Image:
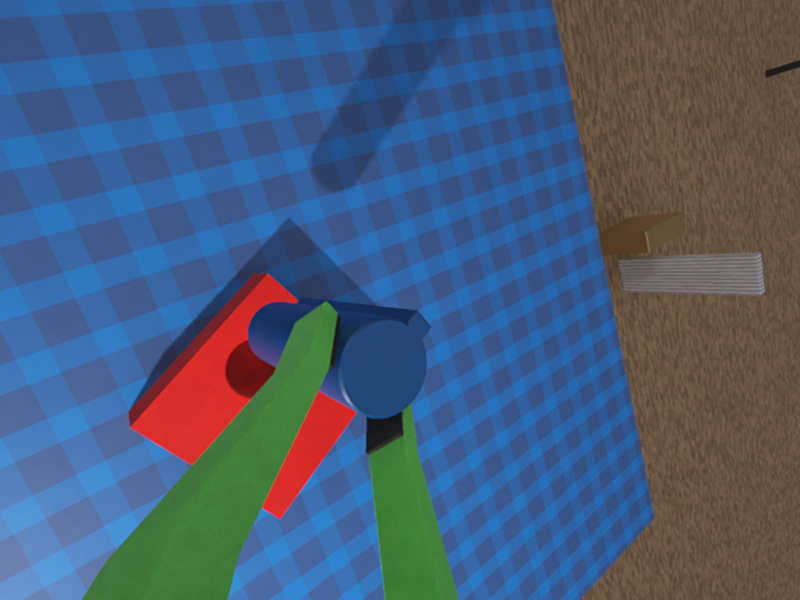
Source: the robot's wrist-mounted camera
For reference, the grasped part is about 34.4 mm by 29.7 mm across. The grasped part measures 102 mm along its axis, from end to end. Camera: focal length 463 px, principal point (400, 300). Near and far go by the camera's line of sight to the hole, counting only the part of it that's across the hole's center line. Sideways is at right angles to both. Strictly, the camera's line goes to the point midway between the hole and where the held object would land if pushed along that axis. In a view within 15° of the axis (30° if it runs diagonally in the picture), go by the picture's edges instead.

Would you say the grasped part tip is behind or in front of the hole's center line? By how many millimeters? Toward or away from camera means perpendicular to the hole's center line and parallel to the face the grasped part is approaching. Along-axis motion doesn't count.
14.9 mm in front
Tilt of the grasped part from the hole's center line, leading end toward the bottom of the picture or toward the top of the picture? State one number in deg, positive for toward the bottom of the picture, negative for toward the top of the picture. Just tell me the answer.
0
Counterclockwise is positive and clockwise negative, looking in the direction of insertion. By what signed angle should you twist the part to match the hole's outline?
+4°
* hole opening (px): (257, 367)
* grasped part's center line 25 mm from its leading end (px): (296, 338)
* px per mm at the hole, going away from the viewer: 1.7
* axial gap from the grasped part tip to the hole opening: 49.3 mm
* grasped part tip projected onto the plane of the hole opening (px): (252, 323)
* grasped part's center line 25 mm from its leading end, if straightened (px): (296, 338)
